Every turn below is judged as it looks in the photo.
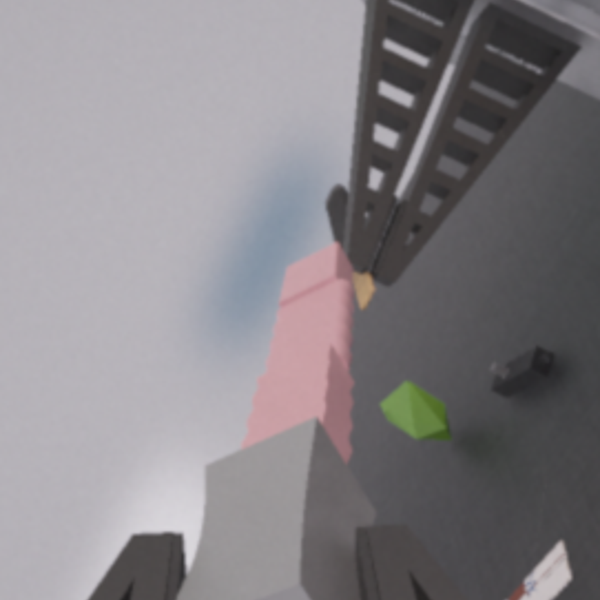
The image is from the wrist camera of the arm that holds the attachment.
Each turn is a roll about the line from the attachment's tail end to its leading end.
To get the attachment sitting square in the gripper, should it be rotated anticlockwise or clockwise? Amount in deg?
28° clockwise
